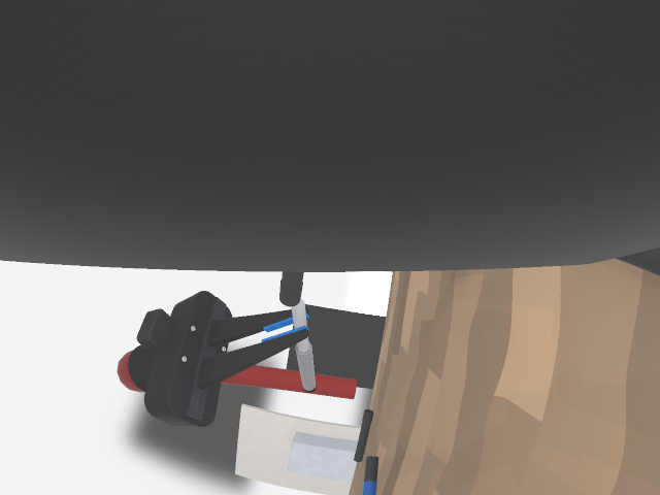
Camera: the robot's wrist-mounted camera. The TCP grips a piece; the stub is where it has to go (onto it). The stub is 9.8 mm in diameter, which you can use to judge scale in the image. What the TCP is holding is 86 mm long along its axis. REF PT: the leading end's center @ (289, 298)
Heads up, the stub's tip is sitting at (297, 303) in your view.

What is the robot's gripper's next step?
Swing the piece's rear end 9° left and 2° farther from the camera, pivoting on its leading end. Shift the piece 4.7 mm right and 1.1 mm farther from the camera. Then push it straight on.

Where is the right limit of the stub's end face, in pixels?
(304, 302)

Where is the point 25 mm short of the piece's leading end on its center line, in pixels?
(293, 273)

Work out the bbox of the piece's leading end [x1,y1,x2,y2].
[279, 290, 300, 307]

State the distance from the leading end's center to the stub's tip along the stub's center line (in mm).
8.6 mm

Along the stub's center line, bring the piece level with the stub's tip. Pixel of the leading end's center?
(291, 306)

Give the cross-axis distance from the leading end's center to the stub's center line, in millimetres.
4.9 mm
